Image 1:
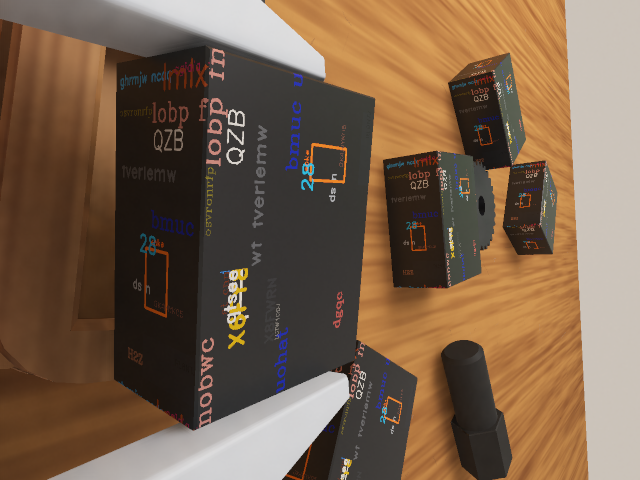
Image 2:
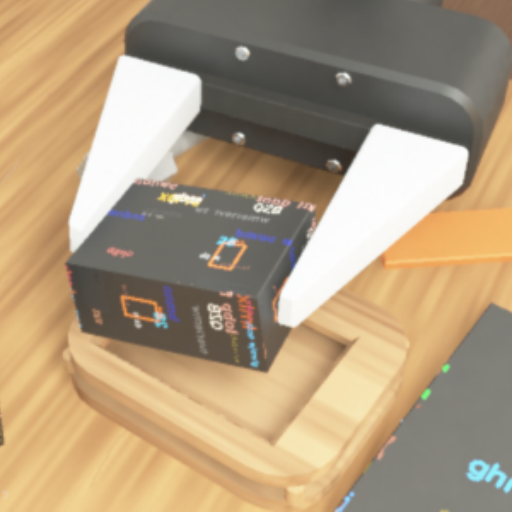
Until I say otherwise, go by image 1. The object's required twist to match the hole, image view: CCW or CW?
CW
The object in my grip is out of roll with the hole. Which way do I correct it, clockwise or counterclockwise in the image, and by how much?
Clockwise, by 11°.
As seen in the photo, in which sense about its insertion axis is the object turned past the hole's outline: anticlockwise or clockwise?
anticlockwise
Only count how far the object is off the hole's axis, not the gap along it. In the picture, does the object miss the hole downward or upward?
It misses downward in the picture.
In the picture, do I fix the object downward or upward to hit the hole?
Fix it upward in the picture.
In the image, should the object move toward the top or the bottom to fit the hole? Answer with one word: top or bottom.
top
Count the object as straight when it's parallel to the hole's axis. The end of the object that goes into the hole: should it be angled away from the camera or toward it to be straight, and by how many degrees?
Toward the camera, 4°
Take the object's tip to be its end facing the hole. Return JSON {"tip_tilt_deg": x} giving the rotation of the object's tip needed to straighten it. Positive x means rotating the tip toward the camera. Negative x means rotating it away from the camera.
{"tip_tilt_deg": 4}
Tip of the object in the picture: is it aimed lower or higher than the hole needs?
higher
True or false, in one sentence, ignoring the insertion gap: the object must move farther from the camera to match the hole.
True, it must move farther from the camera.
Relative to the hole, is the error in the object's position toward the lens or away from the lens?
Toward the lens
